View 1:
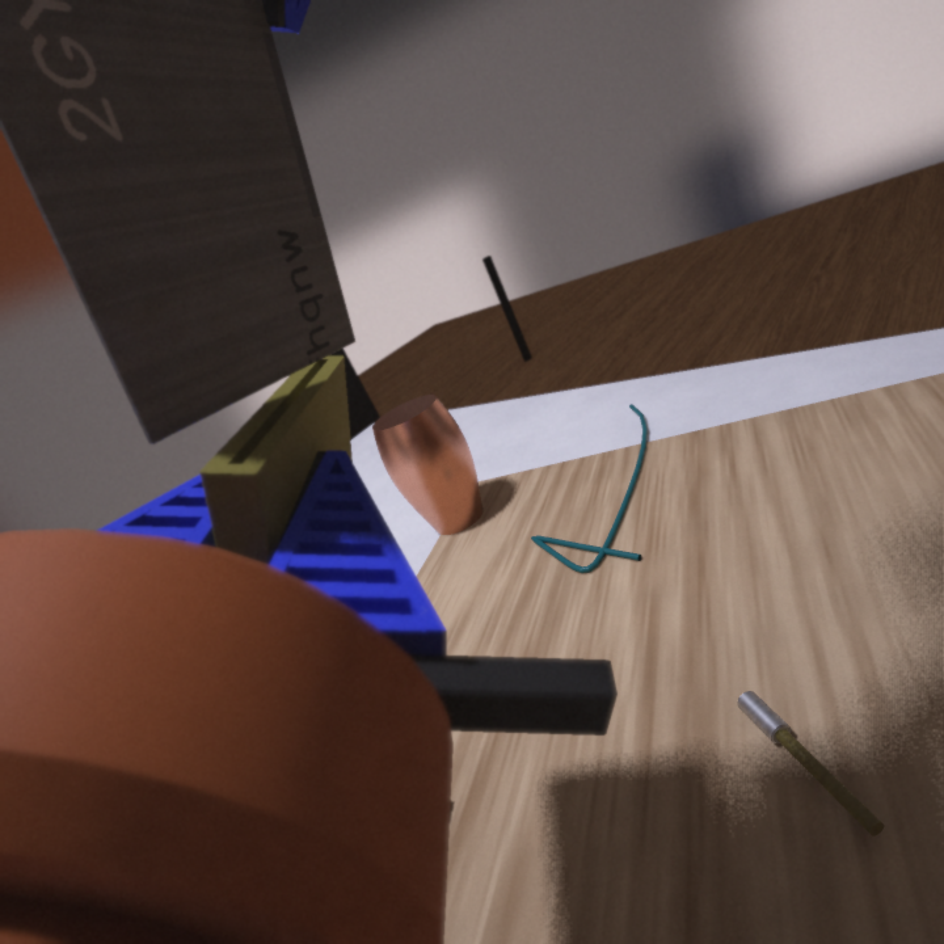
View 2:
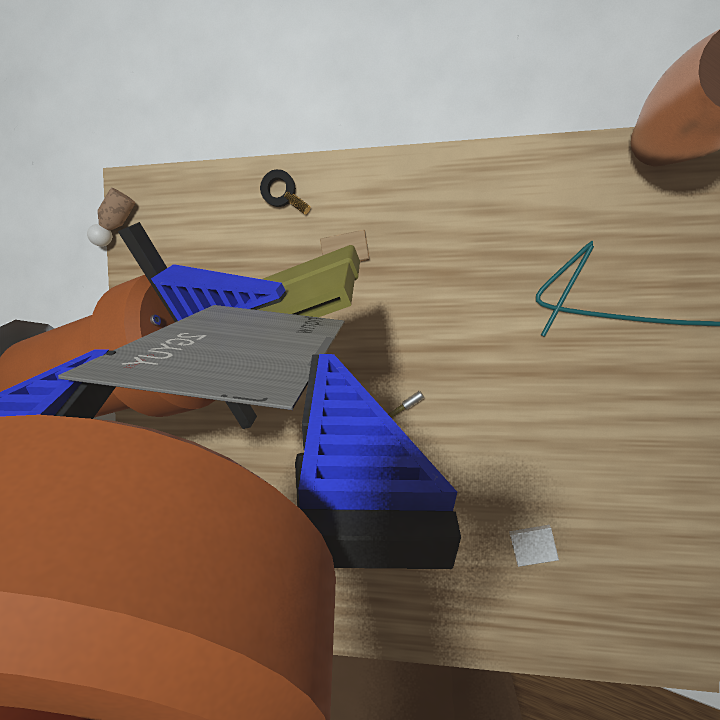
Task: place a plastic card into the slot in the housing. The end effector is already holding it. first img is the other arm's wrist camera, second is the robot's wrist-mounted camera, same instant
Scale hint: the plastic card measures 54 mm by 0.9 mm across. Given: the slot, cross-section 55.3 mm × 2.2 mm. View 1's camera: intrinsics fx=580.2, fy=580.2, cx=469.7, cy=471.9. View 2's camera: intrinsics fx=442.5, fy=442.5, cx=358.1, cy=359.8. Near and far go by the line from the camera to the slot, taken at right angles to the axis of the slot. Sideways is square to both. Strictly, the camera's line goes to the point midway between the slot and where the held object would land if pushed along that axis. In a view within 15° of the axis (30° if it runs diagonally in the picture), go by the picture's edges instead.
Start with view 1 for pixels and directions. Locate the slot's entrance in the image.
(289, 400)
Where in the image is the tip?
(271, 384)
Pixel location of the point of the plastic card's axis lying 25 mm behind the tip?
(224, 250)
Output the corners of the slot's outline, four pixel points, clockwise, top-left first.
(318, 359), (328, 359), (242, 463), (228, 463)
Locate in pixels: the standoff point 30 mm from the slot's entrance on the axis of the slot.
(267, 233)
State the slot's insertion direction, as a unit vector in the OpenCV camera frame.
[-0.02, 0.89, 0.46]
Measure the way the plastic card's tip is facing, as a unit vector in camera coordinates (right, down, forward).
[0.18, 0.88, 0.44]
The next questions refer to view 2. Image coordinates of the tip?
(278, 313)
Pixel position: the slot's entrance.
(279, 321)
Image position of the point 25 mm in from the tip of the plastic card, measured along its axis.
(259, 328)
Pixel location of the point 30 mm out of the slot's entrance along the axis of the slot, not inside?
(262, 354)
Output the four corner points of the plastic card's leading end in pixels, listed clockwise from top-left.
(217, 305), (341, 319), (340, 322), (217, 307)
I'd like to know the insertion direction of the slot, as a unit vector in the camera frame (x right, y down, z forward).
[0.04, -0.48, 0.88]
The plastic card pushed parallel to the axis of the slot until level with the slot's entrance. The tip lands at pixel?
(279, 311)
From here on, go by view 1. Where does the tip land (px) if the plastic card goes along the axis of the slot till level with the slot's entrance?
(272, 395)
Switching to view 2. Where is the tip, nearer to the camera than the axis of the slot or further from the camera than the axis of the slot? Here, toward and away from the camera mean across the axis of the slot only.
Nearer
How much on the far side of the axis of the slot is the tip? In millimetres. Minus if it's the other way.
-4
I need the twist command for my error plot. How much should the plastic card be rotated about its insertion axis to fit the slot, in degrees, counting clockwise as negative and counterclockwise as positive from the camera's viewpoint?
26°
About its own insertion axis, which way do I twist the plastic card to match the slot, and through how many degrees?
Counterclockwise, through 26 degrees.
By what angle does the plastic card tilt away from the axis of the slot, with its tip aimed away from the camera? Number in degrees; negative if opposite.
8
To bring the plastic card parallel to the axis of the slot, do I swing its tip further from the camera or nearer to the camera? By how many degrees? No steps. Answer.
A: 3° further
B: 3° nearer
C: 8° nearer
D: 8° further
C
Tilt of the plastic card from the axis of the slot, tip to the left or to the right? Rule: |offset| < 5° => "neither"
Right
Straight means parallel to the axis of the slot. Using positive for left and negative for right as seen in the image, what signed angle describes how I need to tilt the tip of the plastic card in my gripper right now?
8°
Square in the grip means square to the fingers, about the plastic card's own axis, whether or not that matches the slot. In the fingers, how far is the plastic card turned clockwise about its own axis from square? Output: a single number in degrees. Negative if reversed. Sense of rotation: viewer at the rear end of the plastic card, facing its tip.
4
